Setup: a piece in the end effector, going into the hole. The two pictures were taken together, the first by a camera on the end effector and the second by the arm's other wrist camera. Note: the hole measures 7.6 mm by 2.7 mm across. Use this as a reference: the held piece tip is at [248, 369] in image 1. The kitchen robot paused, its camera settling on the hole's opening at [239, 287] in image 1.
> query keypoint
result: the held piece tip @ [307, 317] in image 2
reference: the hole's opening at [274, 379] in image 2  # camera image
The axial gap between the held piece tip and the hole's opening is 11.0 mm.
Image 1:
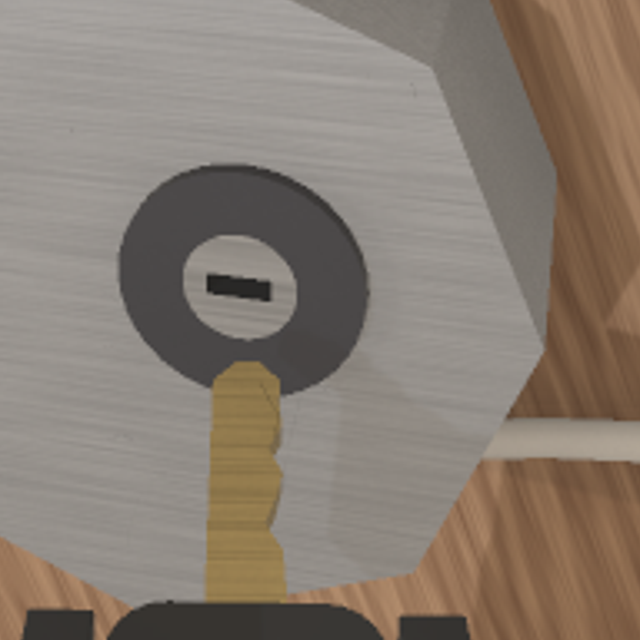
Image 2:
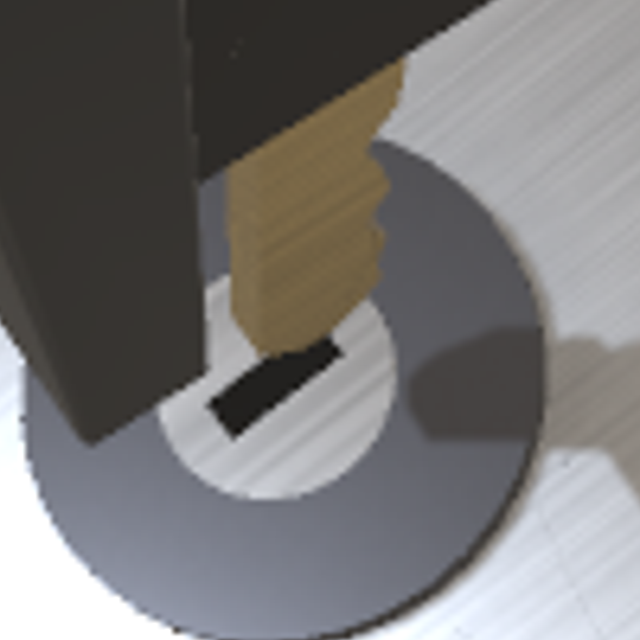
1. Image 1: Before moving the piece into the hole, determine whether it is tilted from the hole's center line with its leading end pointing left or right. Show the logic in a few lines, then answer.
Leading end at [248, 369]
30 mm back along its center line: [246, 608]
If it were straight, that would be at [171, 568]
The difference has a component of 85.5 px right
At about 11.46 px/mm, that's 85.5 / 11.46 = 7.5 mm
Its tail end leans asin(7.5 / 30) = 14° that way, so its leading end points left
So: Left
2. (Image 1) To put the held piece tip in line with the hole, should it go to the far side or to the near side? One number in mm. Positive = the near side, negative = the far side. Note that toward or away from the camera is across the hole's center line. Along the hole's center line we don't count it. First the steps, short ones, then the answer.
Image 1: leading end at [248, 369], hole at [239, 287]
Image 2: leading end at [307, 317], hole at [274, 379]
Let g be the gap along the axis, d the offset away from image 1's camera, and s the offset to the right in image 1
s ≈ 4.3 mm
In image 1 it looks 7.4 mm out along the axis: 0.57 g + 0.82 d - 0.02 s = 7.4
In image 2 it looks 1.2 mm out along the axis: 0.38 g - 0.85 d - 0.38 s = 1.2
Solving: g = 10.9 mm, d = 1.5 mm
So: +1.5
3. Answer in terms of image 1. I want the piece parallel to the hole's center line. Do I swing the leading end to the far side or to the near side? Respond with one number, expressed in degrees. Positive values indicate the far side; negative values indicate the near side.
+3
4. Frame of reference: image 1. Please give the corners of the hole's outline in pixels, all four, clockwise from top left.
[207, 272], [272, 281], [272, 302], [207, 293]
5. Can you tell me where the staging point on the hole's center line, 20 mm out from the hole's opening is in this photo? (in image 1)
[194, 392]
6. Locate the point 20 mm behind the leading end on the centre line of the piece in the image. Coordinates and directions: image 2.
[313, 165]
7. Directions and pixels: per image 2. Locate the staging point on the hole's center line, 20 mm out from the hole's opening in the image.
[169, 261]
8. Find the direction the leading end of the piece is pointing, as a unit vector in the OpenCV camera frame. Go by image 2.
[0.00, 0.23, 0.97]
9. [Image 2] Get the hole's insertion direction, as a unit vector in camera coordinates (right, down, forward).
[0.25, 0.20, 0.95]
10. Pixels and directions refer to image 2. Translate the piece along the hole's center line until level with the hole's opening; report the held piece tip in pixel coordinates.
[356, 379]
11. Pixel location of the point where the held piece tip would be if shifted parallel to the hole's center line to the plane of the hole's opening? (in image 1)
[269, 313]
